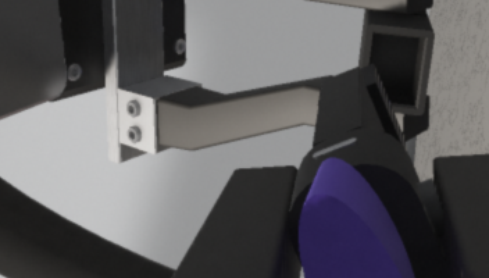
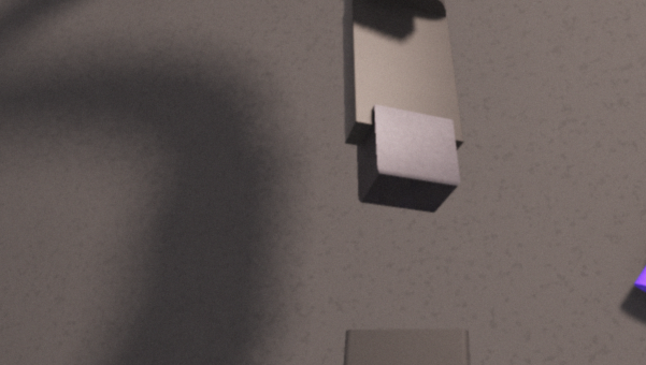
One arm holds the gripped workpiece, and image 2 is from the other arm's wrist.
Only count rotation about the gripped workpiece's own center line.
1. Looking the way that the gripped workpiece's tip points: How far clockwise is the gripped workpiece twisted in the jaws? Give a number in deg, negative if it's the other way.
-18

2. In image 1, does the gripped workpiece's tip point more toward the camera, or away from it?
away

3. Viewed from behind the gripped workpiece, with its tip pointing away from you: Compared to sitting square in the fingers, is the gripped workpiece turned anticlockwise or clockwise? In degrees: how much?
18° anticlockwise

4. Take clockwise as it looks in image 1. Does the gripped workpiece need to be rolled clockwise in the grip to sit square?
yes
